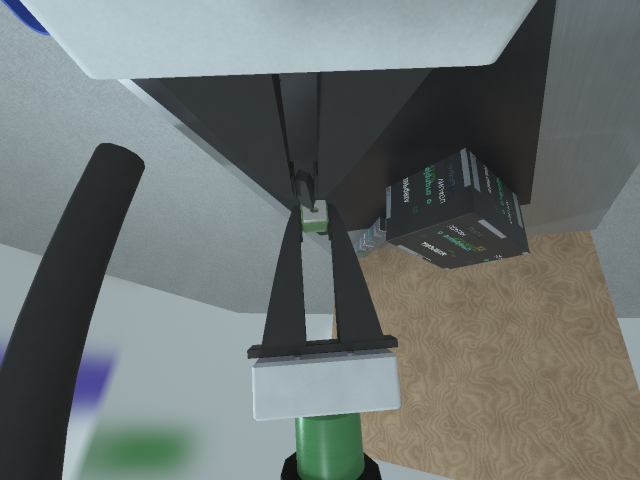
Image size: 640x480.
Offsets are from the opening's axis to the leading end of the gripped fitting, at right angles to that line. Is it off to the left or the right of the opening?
left
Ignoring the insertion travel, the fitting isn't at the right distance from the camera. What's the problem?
It's too close to the camera.
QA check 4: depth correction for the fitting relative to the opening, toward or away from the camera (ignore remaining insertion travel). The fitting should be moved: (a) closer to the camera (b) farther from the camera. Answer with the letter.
b
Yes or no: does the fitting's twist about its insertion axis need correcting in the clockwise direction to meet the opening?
No
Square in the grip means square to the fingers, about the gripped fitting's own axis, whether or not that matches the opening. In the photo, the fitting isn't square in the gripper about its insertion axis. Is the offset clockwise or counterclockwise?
Clockwise
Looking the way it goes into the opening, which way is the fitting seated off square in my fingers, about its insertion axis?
Clockwise
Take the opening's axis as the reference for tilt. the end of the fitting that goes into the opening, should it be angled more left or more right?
left
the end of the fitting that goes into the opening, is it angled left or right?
right
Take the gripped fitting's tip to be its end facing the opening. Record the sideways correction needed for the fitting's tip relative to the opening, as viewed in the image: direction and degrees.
Left, 5°
